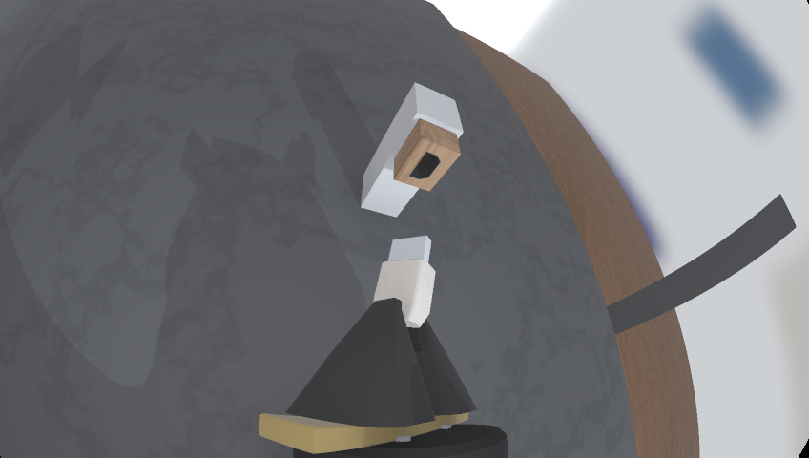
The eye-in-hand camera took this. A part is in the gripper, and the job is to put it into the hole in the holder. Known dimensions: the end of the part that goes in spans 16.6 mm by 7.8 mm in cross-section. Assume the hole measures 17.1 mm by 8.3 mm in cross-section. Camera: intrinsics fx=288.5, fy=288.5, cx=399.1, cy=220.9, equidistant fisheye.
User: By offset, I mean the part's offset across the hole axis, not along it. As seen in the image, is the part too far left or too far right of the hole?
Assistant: Too far left

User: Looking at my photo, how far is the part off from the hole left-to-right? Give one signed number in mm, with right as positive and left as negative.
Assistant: -7.4 mm

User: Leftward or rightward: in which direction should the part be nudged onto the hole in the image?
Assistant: Rightward

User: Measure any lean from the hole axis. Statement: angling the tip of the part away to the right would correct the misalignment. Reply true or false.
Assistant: false

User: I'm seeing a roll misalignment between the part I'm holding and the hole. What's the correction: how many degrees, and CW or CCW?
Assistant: 36° CCW

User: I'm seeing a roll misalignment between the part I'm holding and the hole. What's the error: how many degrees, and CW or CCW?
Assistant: 36° CW

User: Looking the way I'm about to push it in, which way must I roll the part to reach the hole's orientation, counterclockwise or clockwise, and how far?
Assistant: Counterclockwise, 36°.

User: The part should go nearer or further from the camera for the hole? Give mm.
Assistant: Nearer, 9.3 mm.

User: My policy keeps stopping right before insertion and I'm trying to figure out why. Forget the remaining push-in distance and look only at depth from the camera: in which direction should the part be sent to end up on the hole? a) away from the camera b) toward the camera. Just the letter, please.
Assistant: b
